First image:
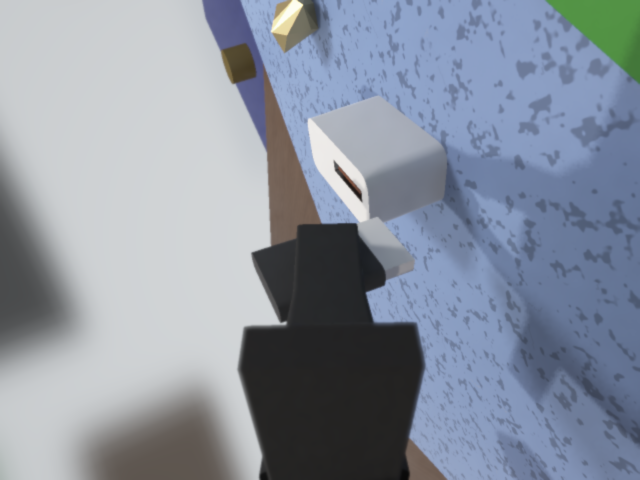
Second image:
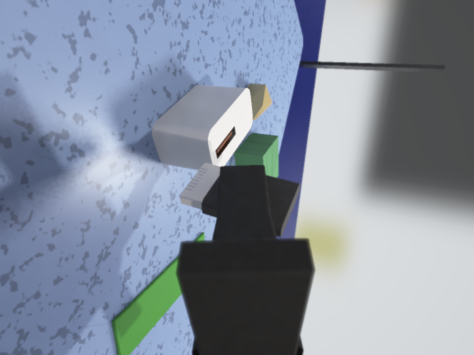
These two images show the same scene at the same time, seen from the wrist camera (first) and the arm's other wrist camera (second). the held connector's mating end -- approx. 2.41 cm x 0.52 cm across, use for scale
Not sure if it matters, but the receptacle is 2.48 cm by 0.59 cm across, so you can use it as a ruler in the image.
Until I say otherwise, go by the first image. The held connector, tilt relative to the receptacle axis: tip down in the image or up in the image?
down

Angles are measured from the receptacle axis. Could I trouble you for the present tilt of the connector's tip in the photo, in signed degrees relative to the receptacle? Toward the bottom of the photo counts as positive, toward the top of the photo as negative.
+4°

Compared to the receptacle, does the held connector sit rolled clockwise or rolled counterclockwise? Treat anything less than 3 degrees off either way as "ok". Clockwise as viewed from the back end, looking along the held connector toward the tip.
ok

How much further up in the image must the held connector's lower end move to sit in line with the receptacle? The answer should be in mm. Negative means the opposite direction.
+27.2

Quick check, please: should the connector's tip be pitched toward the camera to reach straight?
Yes

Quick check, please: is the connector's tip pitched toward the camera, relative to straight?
No

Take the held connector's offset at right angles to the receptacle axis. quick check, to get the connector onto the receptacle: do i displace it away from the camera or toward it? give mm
away from the camera, 25.0 mm

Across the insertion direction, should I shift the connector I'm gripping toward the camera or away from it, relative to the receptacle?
I should shift it away from the camera.
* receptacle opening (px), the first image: [347, 180]
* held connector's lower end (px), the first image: [395, 242]
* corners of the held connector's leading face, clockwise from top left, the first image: [378, 216], [415, 259], [413, 271], [377, 227]
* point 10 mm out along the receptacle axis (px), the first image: [324, 189]
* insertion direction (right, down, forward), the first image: [0.91, -0.36, 0.21]
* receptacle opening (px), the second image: [226, 141]
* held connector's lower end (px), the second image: [193, 181]
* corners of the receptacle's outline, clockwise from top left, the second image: [234, 125], [235, 134], [217, 159], [215, 150]
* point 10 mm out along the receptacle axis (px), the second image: [243, 144]
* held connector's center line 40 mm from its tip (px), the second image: [276, 205]
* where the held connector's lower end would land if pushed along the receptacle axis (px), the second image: [192, 181]
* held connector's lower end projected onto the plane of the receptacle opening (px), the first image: [396, 241]
